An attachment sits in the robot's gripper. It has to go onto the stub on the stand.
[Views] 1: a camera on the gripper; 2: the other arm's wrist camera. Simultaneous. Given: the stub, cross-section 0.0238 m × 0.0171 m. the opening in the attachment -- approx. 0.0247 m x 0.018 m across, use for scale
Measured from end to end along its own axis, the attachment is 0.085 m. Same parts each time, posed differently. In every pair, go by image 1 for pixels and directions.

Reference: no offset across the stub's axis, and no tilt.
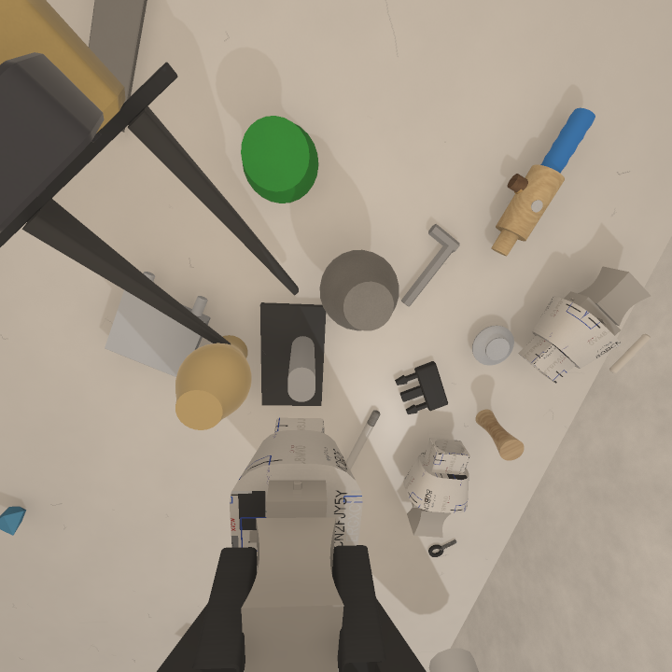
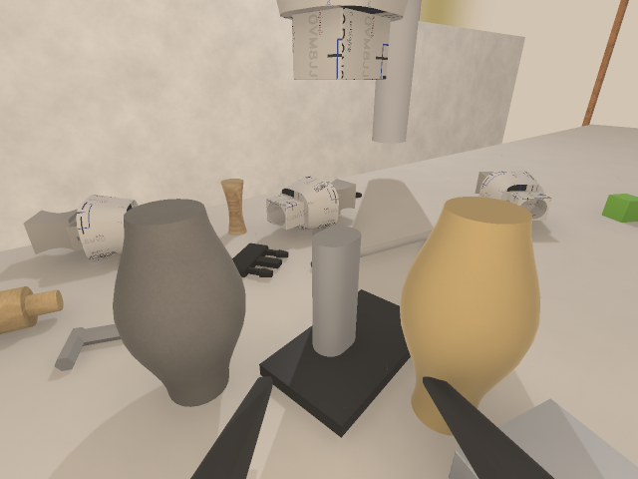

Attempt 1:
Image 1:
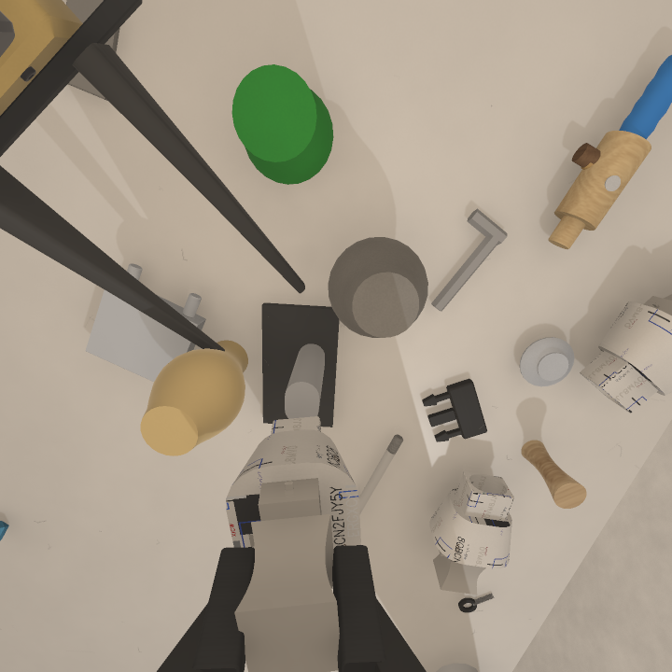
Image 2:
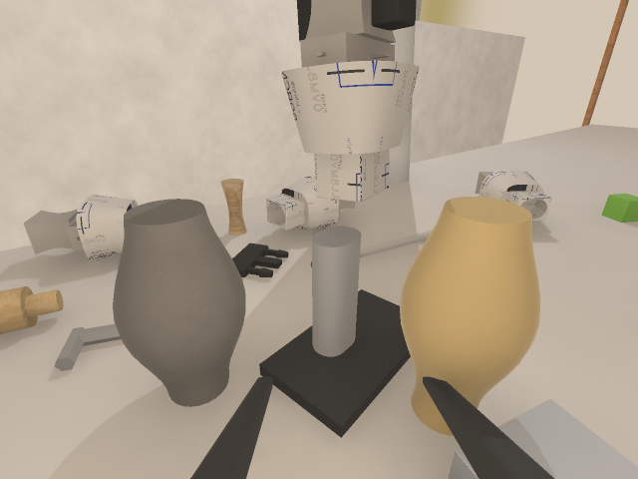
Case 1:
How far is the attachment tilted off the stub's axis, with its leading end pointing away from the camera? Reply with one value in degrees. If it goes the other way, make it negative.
-1

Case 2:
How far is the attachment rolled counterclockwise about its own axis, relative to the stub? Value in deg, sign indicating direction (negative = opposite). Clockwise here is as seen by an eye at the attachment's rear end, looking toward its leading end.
7

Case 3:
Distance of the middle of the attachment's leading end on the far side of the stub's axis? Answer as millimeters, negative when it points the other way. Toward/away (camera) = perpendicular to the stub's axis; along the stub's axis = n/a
12
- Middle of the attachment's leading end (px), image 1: (299, 443)
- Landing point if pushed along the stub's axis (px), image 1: (302, 425)
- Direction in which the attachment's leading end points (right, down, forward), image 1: [-0.07, -0.36, 0.93]

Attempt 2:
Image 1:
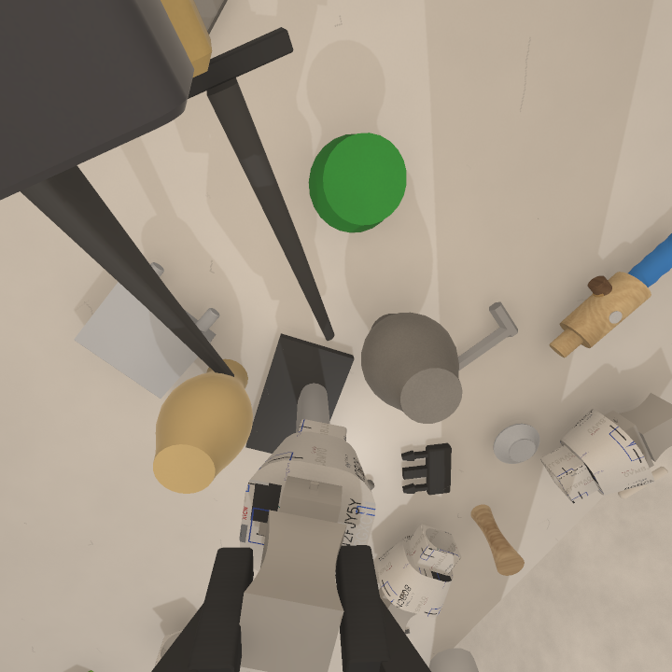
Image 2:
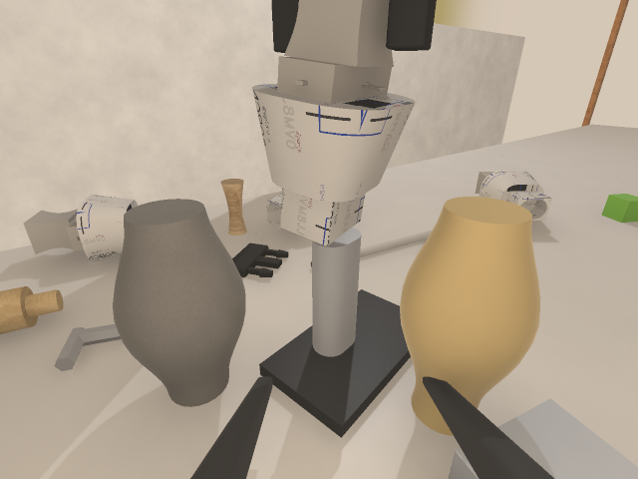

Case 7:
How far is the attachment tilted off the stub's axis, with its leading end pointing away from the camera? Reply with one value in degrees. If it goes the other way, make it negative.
3

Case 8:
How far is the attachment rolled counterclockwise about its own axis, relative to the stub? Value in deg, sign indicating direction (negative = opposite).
9

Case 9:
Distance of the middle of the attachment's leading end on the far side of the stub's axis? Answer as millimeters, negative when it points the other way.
-11
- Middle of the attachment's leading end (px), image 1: (319, 448)
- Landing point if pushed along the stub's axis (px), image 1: (318, 437)
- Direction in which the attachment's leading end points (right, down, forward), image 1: [0.06, -0.32, 0.95]

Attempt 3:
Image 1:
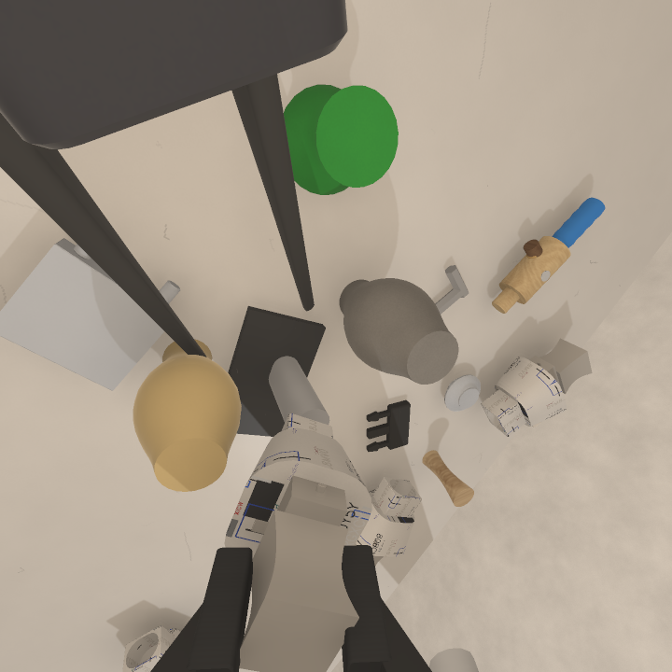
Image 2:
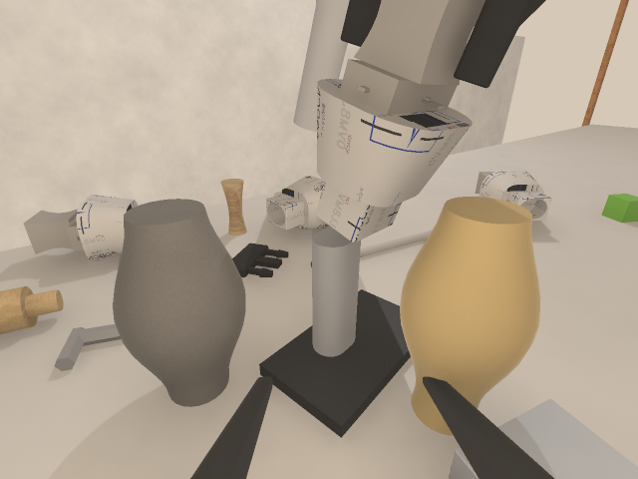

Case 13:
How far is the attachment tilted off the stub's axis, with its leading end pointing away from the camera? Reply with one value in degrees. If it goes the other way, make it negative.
10

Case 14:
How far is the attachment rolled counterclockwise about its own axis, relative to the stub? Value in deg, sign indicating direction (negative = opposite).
-2

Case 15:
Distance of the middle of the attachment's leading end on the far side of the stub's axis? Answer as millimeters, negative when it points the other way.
-2
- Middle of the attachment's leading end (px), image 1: (300, 443)
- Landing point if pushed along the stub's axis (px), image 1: (295, 432)
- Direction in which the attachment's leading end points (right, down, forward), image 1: [-0.07, -0.36, 0.93]

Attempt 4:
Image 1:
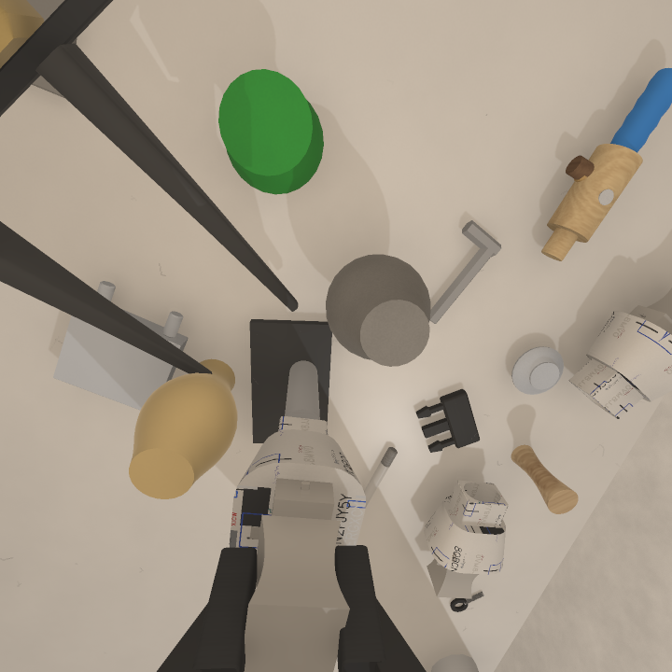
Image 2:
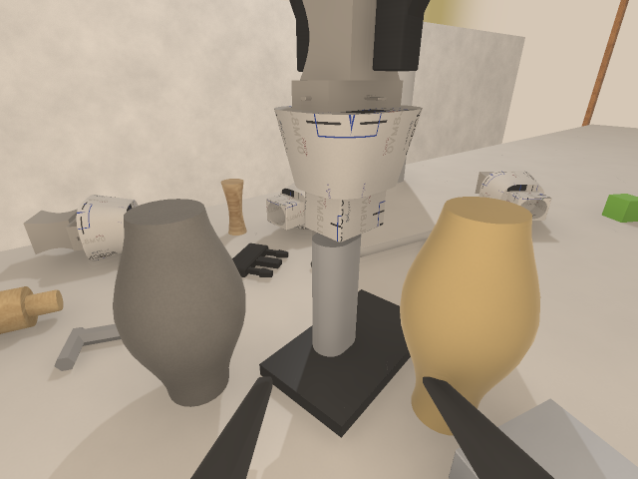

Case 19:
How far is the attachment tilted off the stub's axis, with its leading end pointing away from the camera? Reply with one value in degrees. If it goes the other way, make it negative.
0

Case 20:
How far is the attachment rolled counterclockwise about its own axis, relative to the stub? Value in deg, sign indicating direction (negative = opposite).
-6

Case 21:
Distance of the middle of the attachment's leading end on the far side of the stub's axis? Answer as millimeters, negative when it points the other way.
4
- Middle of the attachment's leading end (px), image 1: (299, 443)
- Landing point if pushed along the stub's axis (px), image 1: (300, 439)
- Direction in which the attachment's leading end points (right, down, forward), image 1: [-0.07, -0.36, 0.93]

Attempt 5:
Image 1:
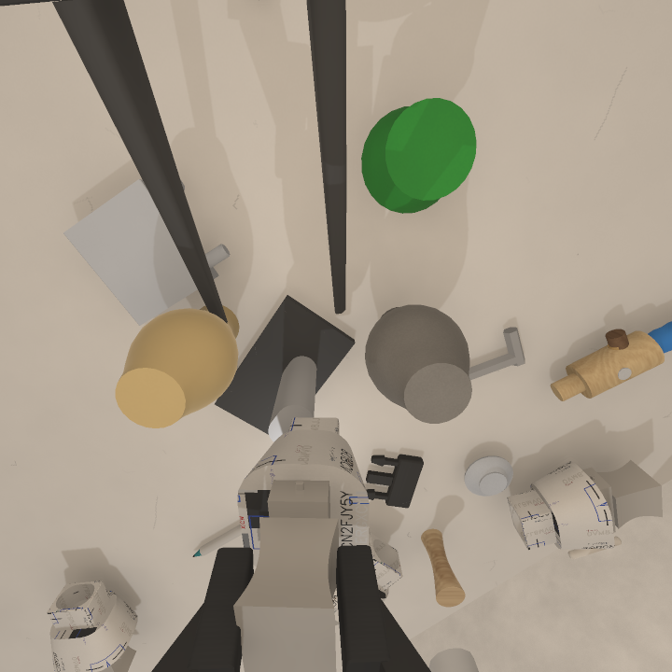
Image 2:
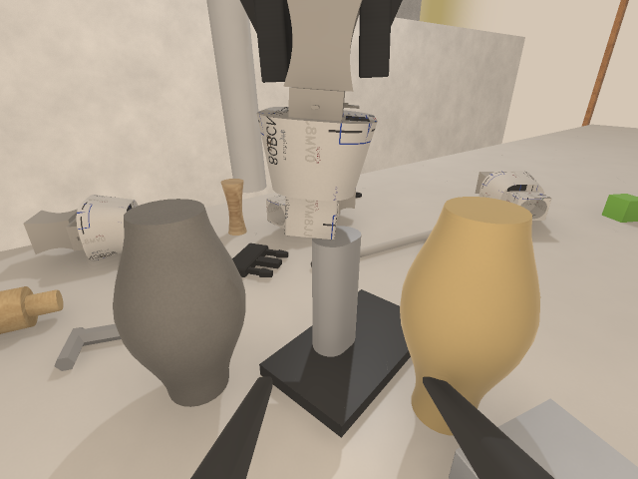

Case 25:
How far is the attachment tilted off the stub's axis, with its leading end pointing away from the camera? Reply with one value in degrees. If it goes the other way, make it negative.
-1

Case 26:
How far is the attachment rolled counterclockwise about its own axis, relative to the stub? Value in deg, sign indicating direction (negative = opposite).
36

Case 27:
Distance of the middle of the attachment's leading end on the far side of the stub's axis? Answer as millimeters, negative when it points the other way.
7
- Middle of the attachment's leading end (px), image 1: (316, 443)
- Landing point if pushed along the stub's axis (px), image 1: (316, 442)
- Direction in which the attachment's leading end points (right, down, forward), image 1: [0.04, -0.36, 0.93]
